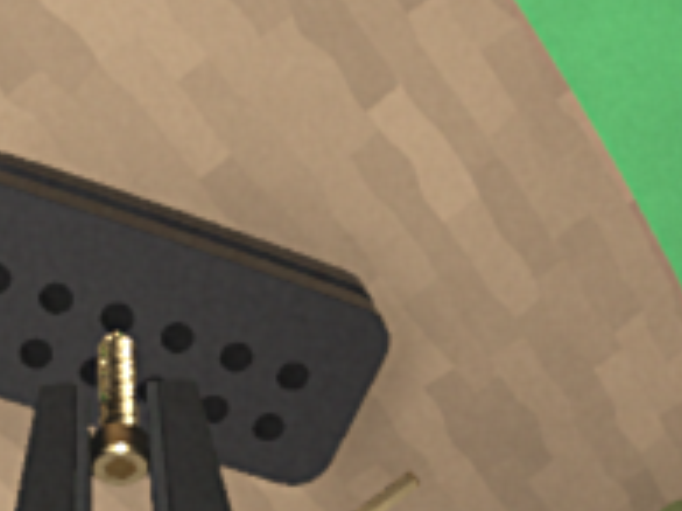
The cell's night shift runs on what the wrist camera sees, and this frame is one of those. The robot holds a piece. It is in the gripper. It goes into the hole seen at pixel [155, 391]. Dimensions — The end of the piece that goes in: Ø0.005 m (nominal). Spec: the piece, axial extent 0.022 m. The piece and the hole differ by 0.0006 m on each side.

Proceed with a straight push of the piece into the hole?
No. Tilt the piece's tail end 18° to the near side, pivoting on its leading end. Move the piece 5.7 mm right and 30.9 mm to the far side. Then guide it straight in.
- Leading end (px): (116, 346)
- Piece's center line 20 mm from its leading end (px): (120, 455)
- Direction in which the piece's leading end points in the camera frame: [-0.02, -0.73, 0.68]
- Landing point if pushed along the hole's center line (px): (115, 237)
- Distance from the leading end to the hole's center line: 31.5 mm
